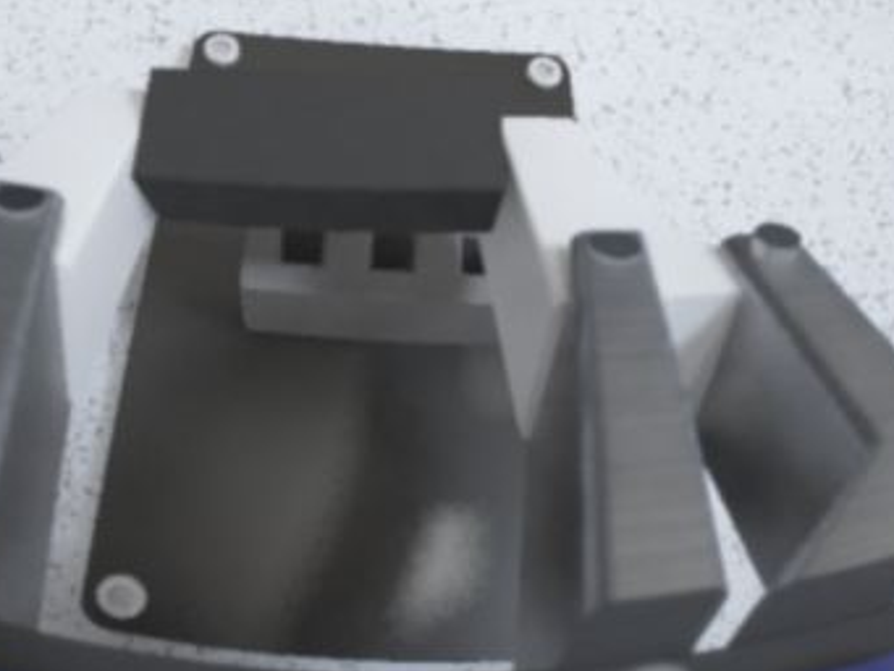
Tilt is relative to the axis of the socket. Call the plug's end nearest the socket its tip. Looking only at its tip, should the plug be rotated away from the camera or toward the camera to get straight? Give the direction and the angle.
Toward the camera, 7.2°
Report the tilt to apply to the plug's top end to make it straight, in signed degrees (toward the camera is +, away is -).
-7.2°
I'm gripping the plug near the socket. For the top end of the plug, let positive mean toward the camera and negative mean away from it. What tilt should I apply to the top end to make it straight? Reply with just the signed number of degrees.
-7.2
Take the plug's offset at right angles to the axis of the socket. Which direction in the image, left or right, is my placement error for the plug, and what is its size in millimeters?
Left, 8.2 mm
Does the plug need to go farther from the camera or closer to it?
Closer to the camera, by 0.7 mm.
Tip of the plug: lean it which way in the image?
Left
